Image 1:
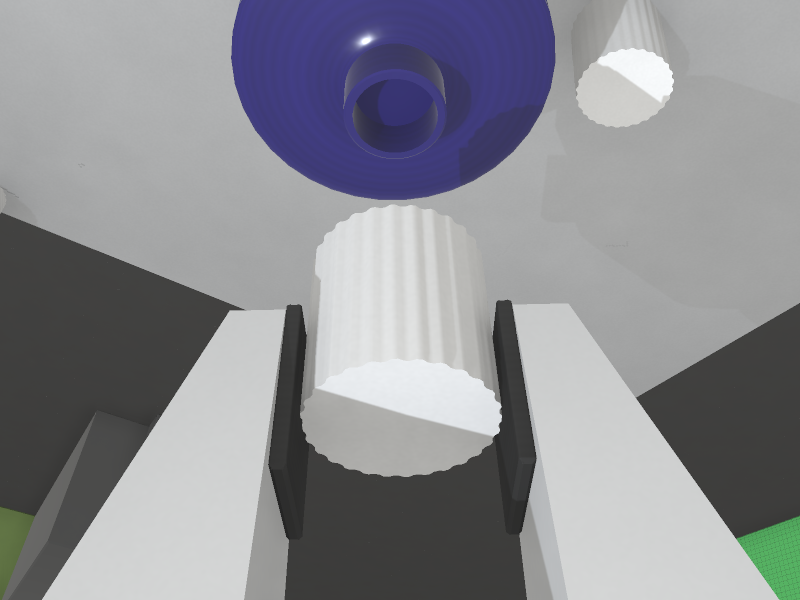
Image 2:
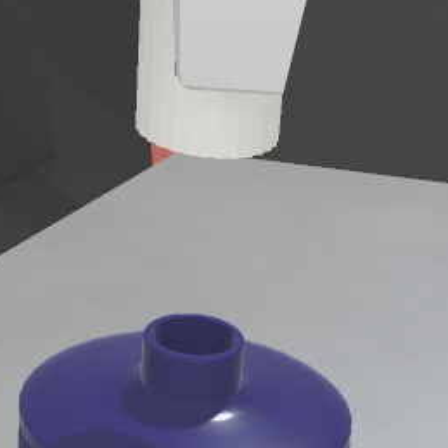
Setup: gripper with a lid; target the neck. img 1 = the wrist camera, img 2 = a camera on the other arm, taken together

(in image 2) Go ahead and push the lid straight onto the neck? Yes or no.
Yes. It's lined up and straight, so guide it straight on.
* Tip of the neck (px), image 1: (395, 117)
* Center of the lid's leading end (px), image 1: (398, 270)
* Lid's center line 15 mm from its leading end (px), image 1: (399, 350)
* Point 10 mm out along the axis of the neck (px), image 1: (396, 149)
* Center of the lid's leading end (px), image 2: (207, 131)
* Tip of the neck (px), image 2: (194, 335)
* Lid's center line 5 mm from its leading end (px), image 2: (209, 104)
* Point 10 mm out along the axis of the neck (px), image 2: (197, 286)
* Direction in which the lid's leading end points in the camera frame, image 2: [-0.17, 0.84, 0.52]
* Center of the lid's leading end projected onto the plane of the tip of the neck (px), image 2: (193, 335)
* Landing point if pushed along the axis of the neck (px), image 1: (394, 117)
